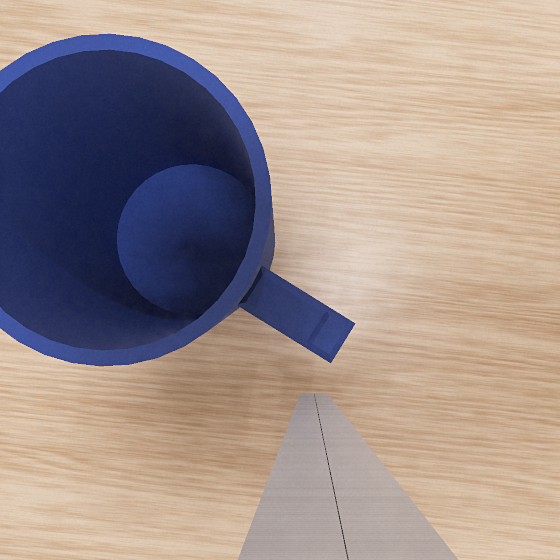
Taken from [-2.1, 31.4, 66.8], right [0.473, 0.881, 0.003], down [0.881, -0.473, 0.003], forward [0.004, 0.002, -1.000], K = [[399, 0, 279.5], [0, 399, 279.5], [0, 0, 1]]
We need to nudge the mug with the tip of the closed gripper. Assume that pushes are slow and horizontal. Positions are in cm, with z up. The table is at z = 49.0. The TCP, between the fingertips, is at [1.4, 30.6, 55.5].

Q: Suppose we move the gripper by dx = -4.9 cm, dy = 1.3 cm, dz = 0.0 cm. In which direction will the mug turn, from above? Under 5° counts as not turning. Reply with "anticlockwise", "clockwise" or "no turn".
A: anticlockwise

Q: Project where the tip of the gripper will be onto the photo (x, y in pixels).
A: [271, 226]

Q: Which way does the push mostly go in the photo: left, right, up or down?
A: up

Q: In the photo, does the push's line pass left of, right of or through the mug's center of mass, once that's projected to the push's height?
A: Right of it

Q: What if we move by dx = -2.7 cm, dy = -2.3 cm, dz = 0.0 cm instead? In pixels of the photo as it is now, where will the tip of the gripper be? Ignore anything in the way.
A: [197, 355]

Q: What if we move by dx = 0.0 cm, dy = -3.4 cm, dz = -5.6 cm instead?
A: [232, 396]

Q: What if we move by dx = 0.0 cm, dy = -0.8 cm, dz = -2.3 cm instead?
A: [286, 390]

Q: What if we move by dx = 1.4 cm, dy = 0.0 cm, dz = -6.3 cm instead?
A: [316, 384]
